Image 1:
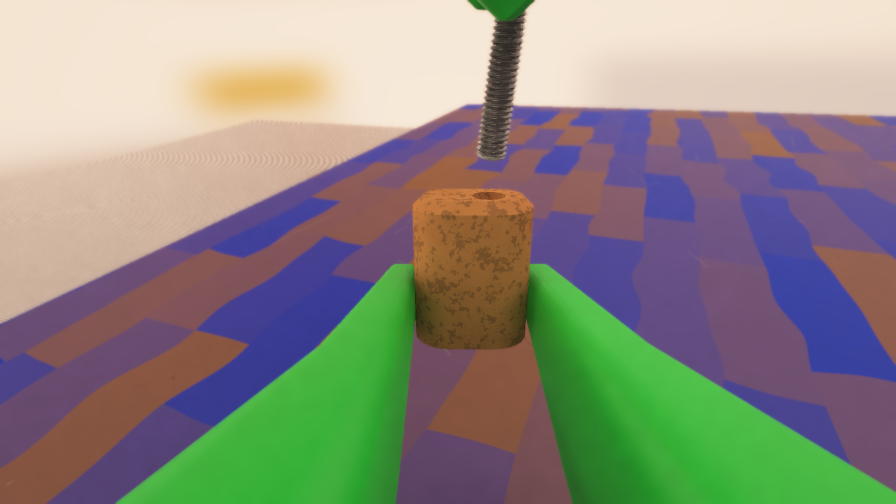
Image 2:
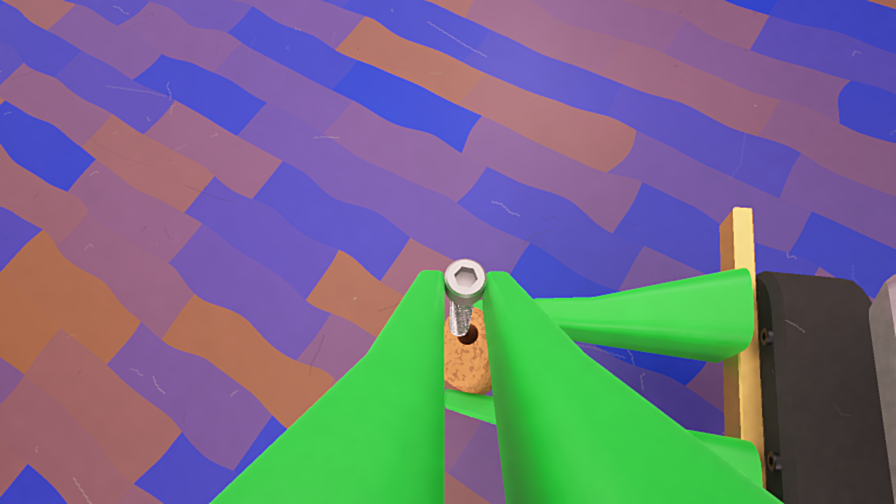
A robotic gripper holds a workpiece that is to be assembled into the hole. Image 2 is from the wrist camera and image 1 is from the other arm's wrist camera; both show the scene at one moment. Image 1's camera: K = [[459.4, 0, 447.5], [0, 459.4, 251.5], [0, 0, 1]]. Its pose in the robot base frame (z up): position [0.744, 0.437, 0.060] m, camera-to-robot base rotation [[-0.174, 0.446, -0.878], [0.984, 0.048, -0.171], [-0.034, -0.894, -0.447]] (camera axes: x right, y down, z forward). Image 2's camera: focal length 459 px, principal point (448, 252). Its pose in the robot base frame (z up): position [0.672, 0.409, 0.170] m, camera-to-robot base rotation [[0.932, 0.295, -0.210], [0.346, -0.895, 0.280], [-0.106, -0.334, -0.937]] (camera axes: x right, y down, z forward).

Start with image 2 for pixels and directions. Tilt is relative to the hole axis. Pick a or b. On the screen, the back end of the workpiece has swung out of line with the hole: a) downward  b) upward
b
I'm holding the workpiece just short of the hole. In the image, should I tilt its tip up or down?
Up
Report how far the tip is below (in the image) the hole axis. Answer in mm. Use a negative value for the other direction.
-0.5
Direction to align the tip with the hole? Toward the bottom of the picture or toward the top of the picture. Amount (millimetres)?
Down, 0.5 mm
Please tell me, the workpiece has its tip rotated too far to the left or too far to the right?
Too far to the left.
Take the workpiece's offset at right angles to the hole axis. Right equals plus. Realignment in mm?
1.3 mm
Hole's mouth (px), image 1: (488, 195)
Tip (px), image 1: (490, 155)
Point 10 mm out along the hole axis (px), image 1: (490, 146)
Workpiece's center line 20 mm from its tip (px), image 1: (506, 48)
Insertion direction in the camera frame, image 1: [0.00, 0.93, 0.36]
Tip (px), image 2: (458, 326)
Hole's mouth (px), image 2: (467, 334)
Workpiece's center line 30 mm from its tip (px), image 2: (463, 290)
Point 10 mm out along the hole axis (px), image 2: (462, 326)
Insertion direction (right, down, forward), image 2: [0.20, 0.38, 0.90]
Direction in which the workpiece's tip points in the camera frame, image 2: [-0.02, 0.43, 0.90]
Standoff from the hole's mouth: 7.9 mm
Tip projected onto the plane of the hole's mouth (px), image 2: (463, 332)
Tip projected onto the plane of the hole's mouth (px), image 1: (489, 194)
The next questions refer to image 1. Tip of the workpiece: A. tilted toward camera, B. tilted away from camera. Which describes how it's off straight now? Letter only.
B
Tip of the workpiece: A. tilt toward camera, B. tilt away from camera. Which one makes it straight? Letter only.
A
